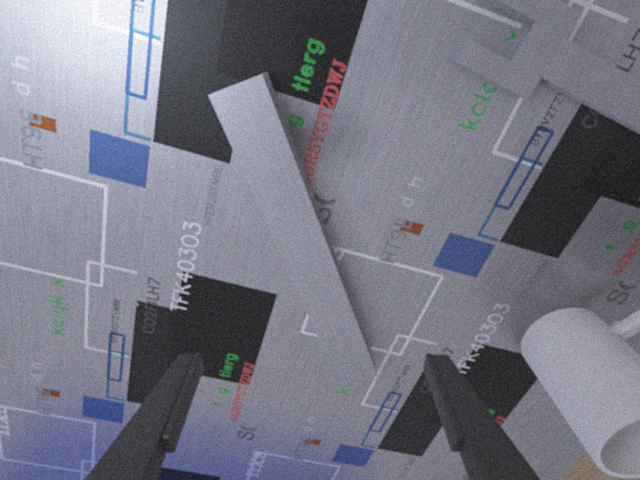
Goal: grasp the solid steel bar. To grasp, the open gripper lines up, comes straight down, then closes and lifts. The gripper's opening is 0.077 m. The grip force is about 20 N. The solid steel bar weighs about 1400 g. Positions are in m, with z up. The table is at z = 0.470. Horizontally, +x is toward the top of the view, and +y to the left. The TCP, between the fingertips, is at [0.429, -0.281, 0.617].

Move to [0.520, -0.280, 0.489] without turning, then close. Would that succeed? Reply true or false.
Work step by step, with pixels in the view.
Open fingertips: [240, 59] and [382, 61]
Their height above the table: 0.019 m
Way in: clear.
Between the pads: nothing. They close 0.003 m to the side of it.
Answer: false
